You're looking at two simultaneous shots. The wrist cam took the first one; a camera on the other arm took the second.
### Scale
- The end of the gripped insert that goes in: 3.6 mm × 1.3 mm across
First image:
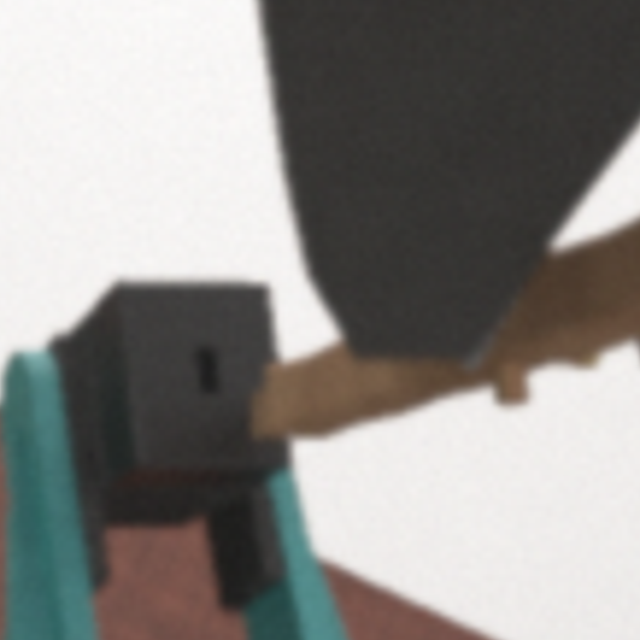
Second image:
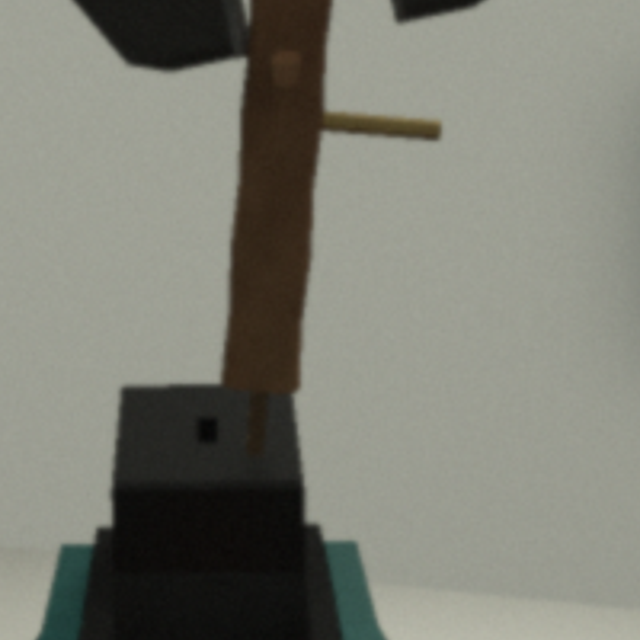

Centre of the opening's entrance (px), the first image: [208, 369]
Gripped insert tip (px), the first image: [260, 416]
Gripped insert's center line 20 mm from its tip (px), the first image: [408, 363]
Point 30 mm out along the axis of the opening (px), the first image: [395, 223]
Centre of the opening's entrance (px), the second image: [207, 429]
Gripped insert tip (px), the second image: [255, 442]
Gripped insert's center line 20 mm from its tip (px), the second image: [275, 190]
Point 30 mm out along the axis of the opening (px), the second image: [201, 42]
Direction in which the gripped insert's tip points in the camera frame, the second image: [-0.06, 0.96, 0.26]
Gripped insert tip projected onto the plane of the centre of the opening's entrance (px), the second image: [255, 457]
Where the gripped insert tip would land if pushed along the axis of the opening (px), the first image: [253, 420]
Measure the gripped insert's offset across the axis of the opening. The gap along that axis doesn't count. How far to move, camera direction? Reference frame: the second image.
4 mm away from the camera.
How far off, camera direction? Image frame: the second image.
4 mm too close to the camera.
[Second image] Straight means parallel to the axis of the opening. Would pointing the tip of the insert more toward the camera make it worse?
No
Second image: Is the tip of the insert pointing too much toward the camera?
No
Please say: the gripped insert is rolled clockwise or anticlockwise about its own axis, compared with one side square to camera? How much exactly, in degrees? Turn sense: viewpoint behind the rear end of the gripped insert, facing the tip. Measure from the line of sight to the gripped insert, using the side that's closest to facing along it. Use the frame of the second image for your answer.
Can't tell exactly from this view: somewhere between 26° clockwise and 5° anticlockwise. A closer look or another angle would help.
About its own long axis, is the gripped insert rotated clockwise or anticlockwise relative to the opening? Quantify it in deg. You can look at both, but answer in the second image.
Can't tell exactly from this view: probably between 8° clockwise and 22° anticlockwise. A closer look or another angle would help.
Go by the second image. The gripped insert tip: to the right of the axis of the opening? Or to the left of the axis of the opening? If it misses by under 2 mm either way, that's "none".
Right
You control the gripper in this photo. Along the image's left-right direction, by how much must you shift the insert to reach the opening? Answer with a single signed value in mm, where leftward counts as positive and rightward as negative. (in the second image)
+4 mm
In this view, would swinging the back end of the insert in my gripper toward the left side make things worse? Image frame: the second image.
No
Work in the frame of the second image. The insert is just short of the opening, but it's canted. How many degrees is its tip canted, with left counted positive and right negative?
+4°
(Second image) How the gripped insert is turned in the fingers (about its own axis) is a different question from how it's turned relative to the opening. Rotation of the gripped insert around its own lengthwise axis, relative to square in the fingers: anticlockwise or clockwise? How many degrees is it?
Hard to tell from this view: somewhere between 19° clockwise and 12° anticlockwise. I'd look again from closer, or from another side.
